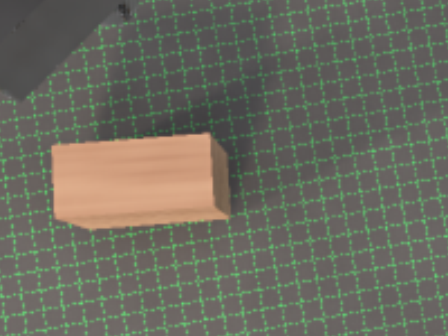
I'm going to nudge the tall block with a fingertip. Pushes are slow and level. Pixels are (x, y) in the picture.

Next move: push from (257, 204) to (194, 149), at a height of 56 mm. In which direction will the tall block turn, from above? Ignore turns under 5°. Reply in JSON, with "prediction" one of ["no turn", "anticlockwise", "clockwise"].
{"prediction": "anticlockwise"}
